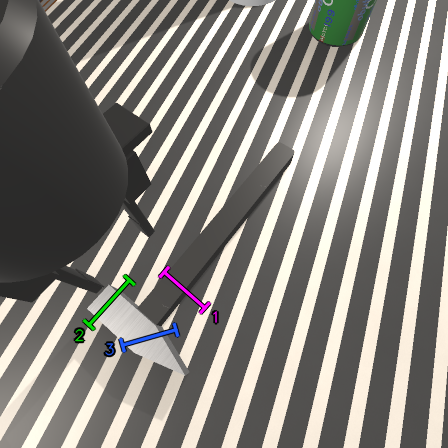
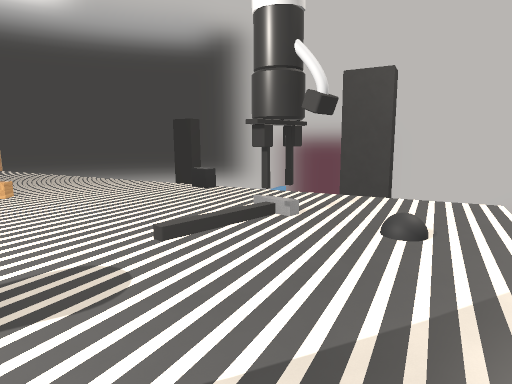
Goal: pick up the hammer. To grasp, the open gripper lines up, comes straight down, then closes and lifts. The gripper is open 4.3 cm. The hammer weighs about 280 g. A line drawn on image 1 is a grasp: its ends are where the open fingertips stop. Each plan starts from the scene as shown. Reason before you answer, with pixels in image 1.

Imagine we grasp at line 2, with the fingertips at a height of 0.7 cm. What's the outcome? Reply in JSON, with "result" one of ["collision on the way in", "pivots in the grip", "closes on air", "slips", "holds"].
Open fingertips: (88, 324) and (129, 280)
Way in: clear.
The fingers overlap it by 1.5 cm from their tips.
Width at the pads: 2.1 cm
Once gripped, the pads press on it head-on.
Weight: about 280 g
Center of mass: (148, 311), 3.5 cm horizontally from the middle of where it's gripped
The pads can hold that.
Answer: {"result": "holds"}

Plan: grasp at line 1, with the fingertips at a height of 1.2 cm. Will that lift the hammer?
Open fingertips: (164, 272) and (204, 307)
Way in: clear.
The fingers overlap it by 0.4 cm from their tips.
Width at the pads: 1.9 cm
Once gripped, the pads press on it head-on.
Weight: about 280 g
Center of mass: (148, 311), 2.8 cm horizontally from the middle of where it's gripped
The pads can hold that.
Answer: Yes.
